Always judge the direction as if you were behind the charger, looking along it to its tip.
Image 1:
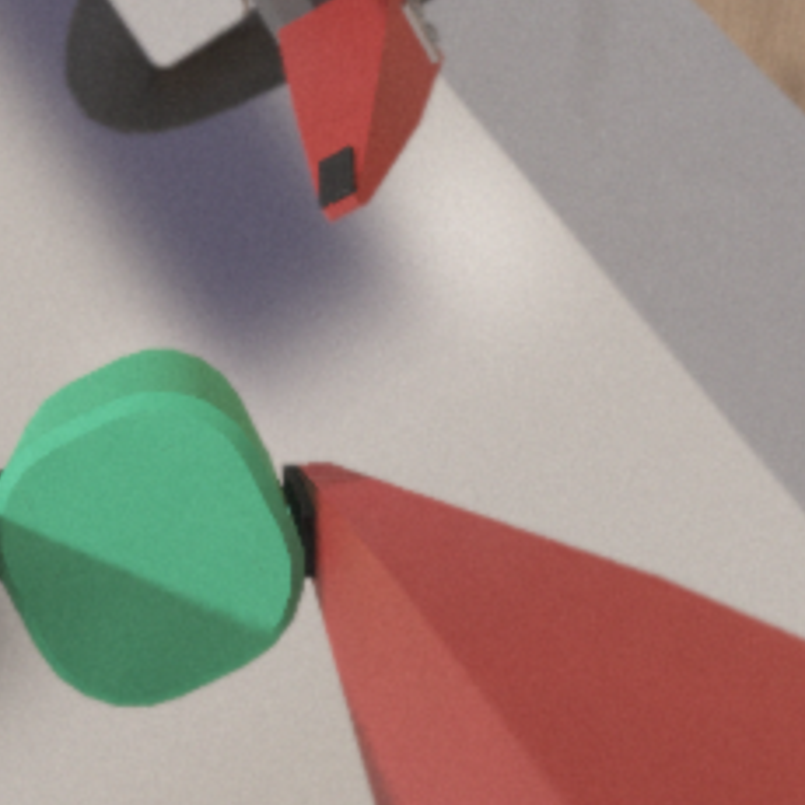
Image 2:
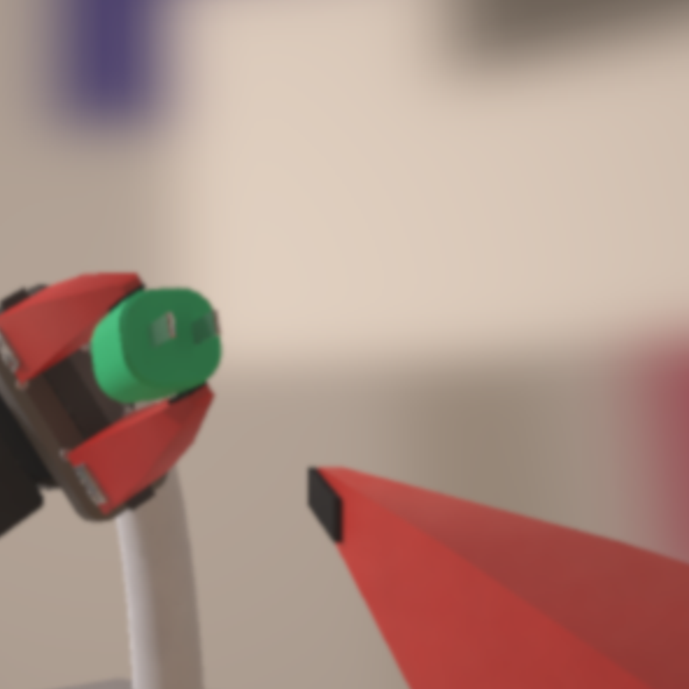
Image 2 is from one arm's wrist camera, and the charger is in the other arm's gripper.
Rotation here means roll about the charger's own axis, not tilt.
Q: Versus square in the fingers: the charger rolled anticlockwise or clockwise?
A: Anticlockwise
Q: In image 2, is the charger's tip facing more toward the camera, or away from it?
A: Toward
